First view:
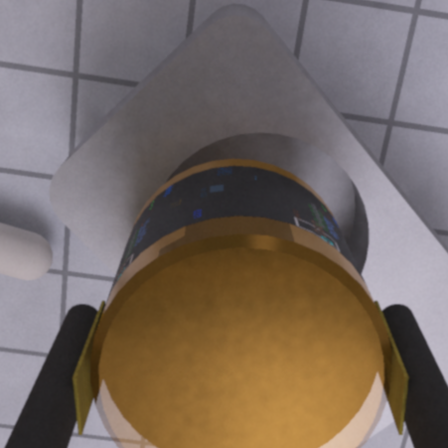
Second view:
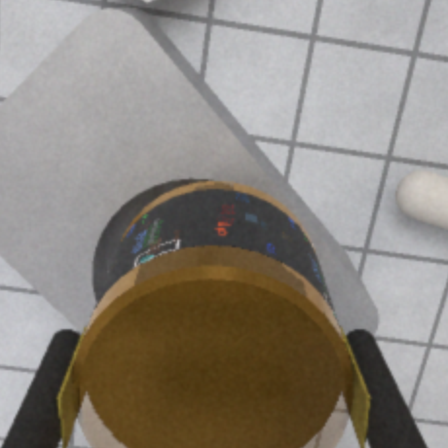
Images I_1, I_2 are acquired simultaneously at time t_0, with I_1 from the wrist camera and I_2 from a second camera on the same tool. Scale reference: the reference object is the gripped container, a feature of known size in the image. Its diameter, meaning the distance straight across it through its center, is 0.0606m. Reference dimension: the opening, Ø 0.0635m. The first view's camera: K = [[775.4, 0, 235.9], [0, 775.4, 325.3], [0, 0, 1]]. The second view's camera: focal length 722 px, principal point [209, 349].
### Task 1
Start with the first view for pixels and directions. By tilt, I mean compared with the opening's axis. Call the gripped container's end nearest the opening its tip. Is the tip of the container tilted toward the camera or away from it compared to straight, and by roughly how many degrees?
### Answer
Away from the camera, 2°

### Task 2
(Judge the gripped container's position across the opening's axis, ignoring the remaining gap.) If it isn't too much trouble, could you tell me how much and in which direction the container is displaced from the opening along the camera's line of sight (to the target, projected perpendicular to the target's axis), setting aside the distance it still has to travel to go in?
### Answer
3 mm away from the camera

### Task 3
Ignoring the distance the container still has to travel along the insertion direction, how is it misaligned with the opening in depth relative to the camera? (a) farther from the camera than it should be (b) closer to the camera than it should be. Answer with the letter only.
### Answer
a

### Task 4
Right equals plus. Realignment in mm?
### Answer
7 mm
